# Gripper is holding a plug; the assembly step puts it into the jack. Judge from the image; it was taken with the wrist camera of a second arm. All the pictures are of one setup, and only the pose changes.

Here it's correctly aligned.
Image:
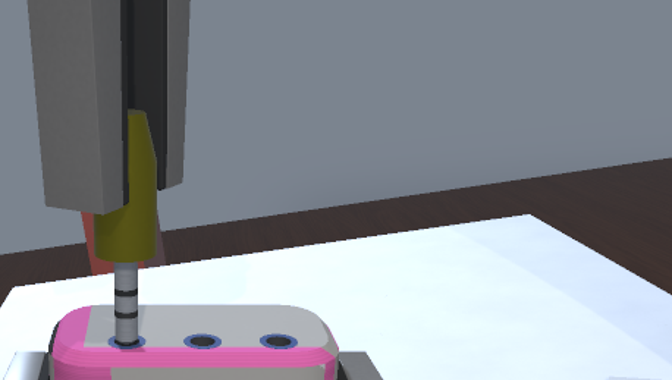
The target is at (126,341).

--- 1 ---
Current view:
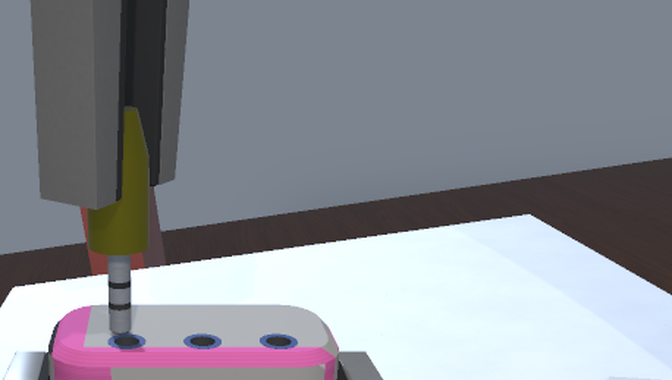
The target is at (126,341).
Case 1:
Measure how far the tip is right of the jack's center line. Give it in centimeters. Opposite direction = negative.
-0.09
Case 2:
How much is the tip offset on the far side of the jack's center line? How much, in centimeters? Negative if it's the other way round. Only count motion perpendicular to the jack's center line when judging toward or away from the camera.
0.37
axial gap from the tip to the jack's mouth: 0.02 cm

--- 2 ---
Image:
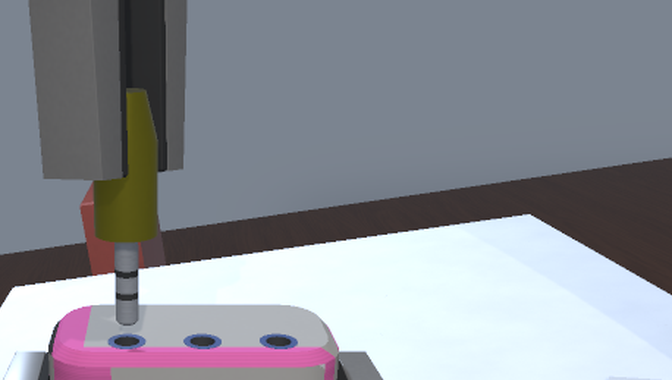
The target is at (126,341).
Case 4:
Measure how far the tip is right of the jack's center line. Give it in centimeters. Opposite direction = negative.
0.01
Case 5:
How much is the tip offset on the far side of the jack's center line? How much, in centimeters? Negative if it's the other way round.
-0.01
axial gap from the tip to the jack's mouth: 0.31 cm

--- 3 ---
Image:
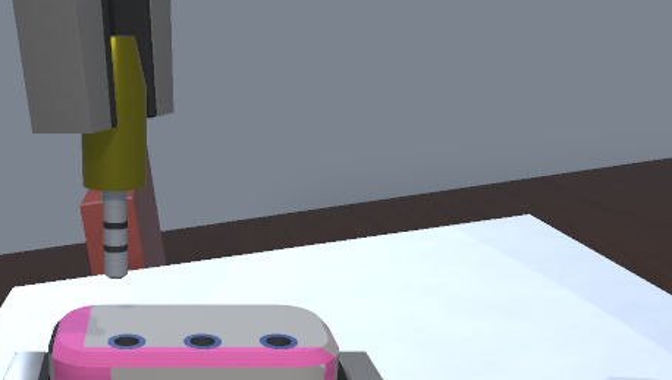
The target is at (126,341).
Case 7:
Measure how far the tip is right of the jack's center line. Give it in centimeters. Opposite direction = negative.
-0.15
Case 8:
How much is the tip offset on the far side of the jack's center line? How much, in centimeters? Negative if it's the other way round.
0.10
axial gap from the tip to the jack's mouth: 1.02 cm

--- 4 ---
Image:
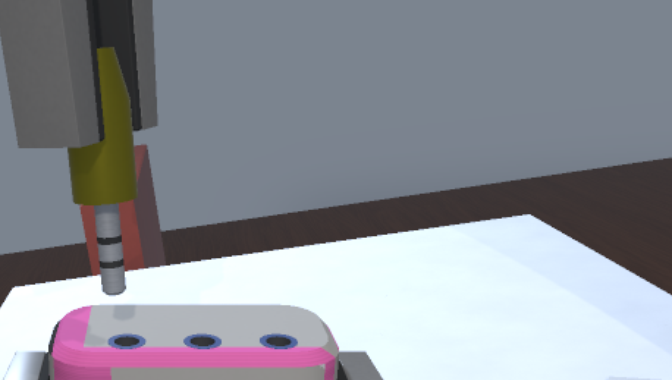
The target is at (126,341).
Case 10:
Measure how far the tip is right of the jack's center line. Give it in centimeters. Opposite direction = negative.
-0.17
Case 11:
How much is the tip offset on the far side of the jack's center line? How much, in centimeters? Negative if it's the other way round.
-0.25
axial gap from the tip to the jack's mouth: 0.88 cm

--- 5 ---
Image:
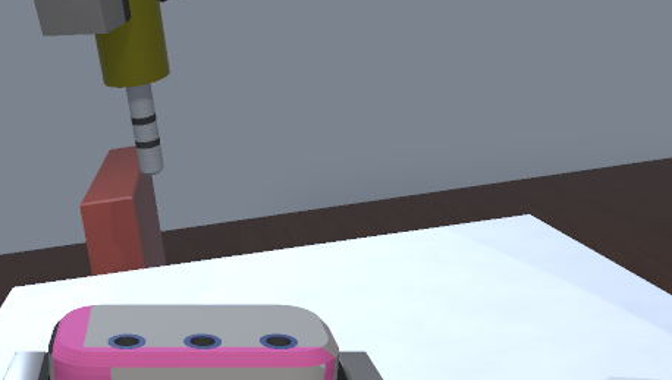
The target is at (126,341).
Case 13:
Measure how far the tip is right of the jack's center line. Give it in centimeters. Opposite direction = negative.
0.41
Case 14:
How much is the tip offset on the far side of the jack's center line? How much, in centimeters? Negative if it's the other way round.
0.26
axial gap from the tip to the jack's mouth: 2.57 cm

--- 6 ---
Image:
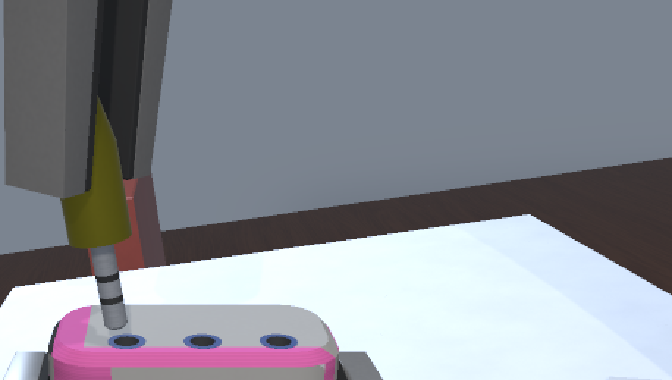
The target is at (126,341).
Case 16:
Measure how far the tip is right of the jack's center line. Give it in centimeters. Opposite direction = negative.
-0.15
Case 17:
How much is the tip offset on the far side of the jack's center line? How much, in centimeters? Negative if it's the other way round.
-0.13
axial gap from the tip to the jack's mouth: 0.30 cm

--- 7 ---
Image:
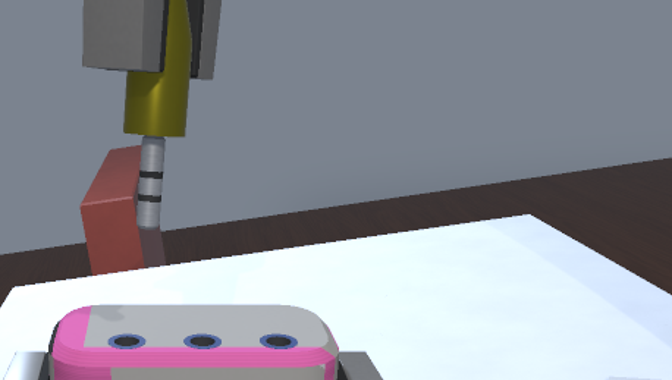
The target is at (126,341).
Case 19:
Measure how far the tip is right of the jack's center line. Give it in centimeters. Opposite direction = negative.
0.33
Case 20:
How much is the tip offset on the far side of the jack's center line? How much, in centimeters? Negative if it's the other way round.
0.50
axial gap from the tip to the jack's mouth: 1.65 cm
